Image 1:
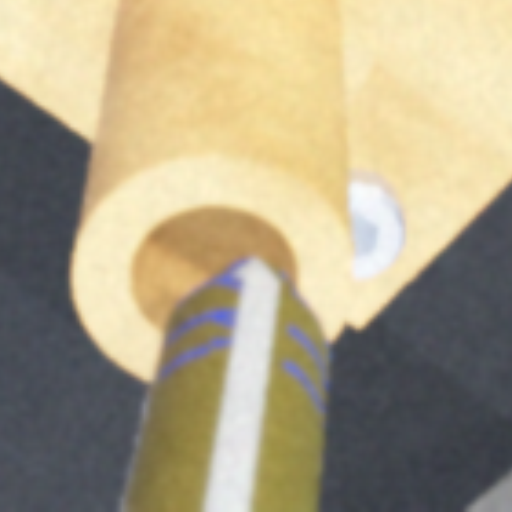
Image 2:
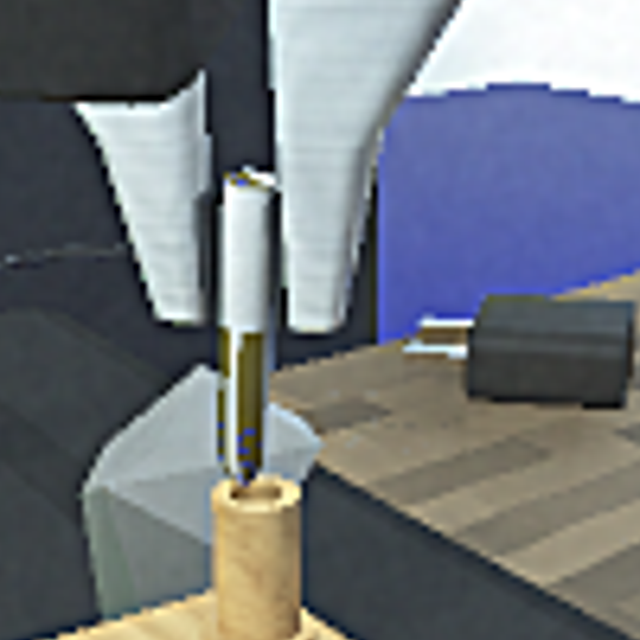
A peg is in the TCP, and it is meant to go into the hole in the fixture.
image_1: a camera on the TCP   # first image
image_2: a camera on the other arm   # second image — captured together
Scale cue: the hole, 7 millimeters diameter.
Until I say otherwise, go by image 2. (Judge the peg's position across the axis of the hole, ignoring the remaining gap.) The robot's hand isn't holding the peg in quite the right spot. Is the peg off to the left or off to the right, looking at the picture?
It's off to the left.

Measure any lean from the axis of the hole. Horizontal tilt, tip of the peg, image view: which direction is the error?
Left

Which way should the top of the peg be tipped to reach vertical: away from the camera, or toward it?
away

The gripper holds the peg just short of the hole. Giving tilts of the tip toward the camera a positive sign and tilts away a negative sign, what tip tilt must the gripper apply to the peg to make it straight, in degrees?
+7°

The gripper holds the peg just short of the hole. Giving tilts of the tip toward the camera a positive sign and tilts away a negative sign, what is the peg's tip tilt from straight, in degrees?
-7°
